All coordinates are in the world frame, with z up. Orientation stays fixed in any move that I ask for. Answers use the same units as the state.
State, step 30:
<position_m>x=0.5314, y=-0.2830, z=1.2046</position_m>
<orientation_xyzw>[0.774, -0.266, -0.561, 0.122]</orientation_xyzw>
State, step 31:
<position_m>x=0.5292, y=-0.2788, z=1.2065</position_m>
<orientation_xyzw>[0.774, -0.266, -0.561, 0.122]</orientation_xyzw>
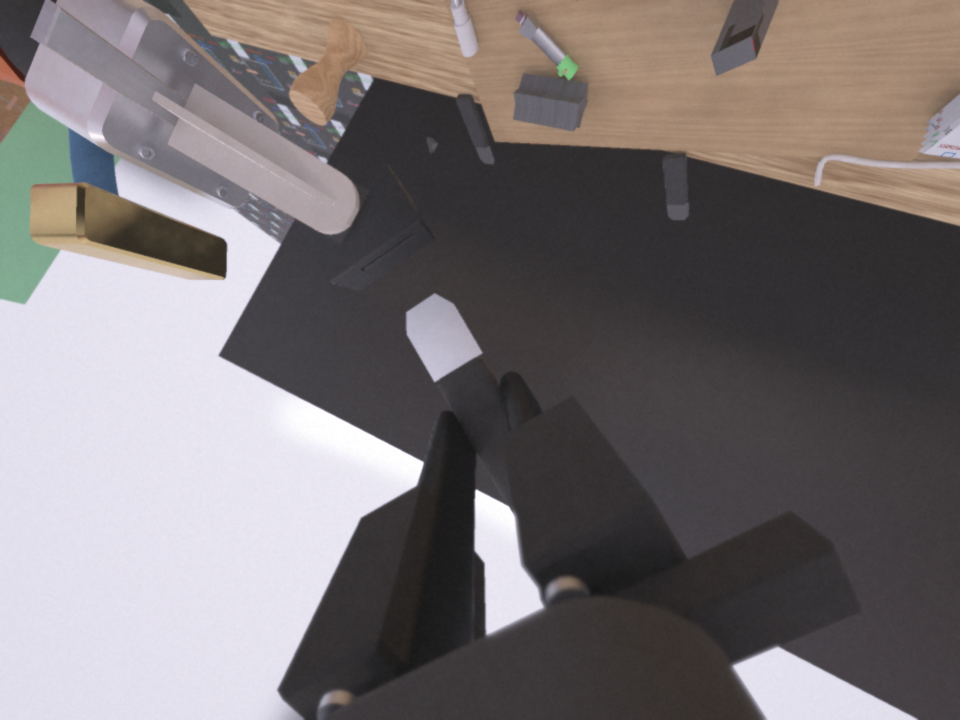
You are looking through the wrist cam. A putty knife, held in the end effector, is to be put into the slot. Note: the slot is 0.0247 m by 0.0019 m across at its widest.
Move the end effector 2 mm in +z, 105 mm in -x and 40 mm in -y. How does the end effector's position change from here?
x=-0.1050, y=-0.0400, z=0.0020

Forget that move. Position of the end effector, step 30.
x=0.5314, y=-0.2830, z=1.2046

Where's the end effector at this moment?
x=0.5292, y=-0.2788, z=1.2065
